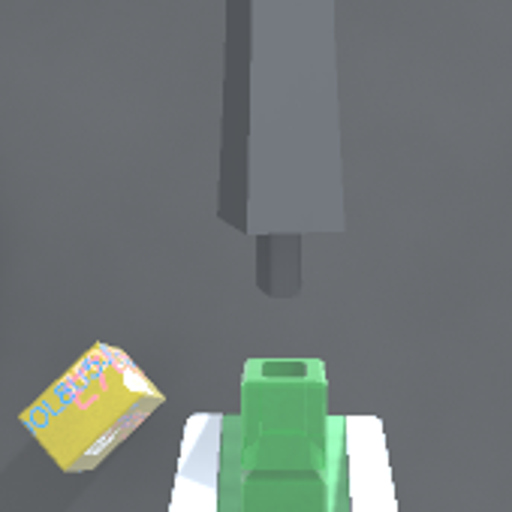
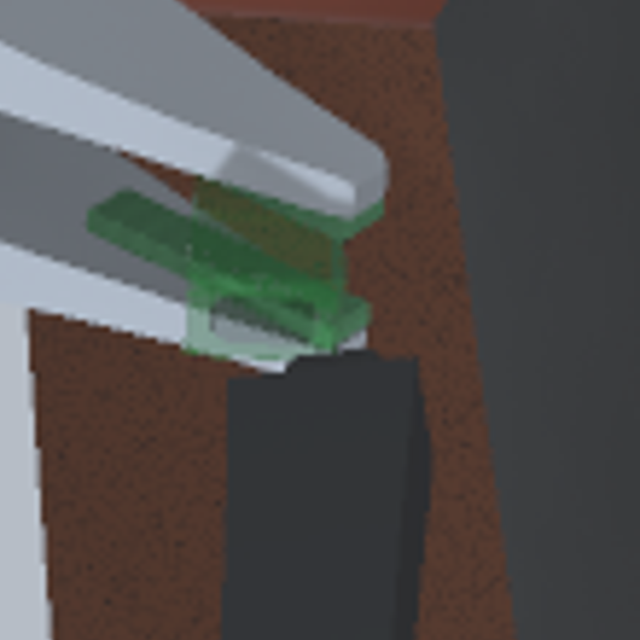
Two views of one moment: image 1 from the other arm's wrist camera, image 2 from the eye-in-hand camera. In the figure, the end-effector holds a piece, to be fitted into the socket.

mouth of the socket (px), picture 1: [284, 369]
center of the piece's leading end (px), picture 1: [278, 291]
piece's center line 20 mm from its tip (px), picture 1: [277, 62]
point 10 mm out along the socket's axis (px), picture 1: [284, 250]
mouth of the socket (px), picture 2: [263, 321]
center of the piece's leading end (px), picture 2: [335, 369]
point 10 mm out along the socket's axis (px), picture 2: [262, 406]
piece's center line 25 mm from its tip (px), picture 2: [320, 613]
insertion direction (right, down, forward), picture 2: [0.02, -0.62, 0.78]
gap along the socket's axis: 6.0 mm
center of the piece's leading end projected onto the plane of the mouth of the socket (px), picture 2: [333, 319]
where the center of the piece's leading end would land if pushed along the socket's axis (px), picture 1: [278, 358]
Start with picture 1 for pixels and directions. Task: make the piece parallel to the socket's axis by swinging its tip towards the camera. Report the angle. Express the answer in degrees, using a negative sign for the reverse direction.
+3
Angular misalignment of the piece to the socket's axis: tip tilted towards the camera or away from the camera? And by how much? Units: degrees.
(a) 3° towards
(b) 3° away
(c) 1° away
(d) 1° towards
b
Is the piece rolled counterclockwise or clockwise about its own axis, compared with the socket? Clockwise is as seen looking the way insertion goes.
counterclockwise
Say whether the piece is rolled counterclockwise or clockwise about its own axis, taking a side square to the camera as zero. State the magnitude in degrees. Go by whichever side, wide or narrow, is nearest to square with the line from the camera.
counterclockwise, 14°
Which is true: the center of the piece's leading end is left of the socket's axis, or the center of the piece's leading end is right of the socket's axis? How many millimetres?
left, 0.5 mm
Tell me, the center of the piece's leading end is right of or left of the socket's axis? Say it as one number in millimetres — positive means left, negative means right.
+0.5
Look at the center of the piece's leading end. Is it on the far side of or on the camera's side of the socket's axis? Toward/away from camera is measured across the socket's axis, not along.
far side
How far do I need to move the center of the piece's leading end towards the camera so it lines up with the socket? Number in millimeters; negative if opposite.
+4.7
